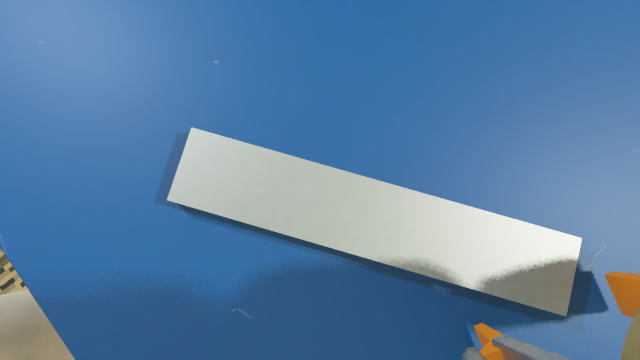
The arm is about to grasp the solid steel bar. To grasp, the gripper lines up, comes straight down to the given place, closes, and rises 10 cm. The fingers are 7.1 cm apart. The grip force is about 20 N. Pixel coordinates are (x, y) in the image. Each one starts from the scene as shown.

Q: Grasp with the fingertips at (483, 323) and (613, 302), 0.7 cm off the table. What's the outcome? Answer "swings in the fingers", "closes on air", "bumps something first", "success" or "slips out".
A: slips out

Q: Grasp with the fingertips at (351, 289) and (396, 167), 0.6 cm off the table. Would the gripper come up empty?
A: No.

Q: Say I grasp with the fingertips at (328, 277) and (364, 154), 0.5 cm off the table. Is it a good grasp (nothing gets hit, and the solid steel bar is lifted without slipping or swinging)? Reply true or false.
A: true
